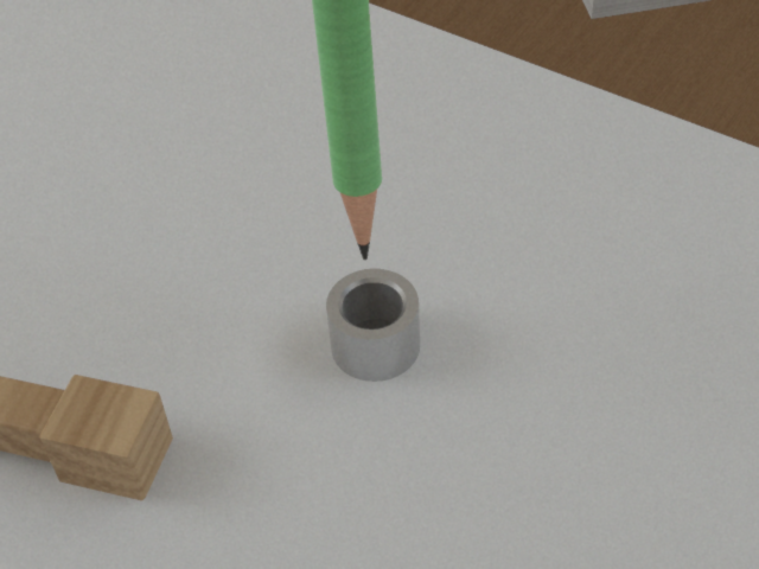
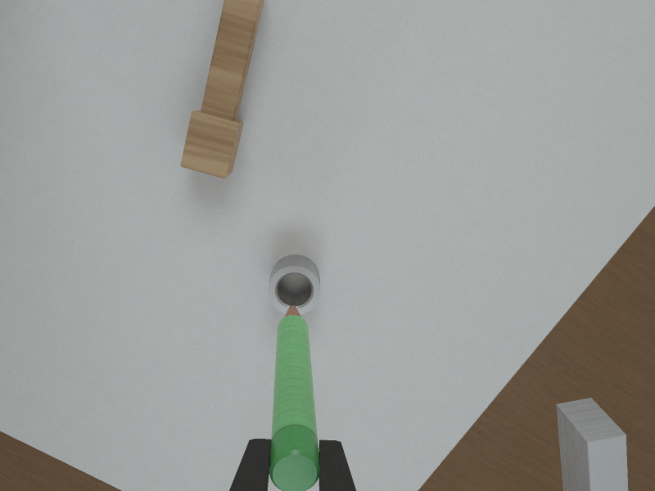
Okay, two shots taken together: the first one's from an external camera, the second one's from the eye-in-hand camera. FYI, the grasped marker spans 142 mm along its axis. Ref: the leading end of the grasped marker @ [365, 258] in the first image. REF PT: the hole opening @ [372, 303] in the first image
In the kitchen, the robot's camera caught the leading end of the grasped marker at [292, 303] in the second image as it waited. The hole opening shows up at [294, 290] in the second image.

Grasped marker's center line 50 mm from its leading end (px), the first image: [354, 144]
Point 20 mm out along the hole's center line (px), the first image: [369, 264]
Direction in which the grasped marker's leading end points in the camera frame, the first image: [0.06, 0.68, 0.73]
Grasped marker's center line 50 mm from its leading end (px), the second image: [293, 342]
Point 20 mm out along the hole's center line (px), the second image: [293, 303]
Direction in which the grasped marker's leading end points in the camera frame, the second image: [-0.07, -0.26, 0.96]
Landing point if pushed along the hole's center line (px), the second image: [293, 288]
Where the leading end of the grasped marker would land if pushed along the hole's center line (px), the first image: [368, 304]
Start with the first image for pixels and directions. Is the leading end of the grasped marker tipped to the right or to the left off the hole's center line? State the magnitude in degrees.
Right, 0.6 degrees
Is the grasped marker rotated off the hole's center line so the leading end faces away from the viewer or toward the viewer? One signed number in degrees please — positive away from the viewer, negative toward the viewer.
-2.0
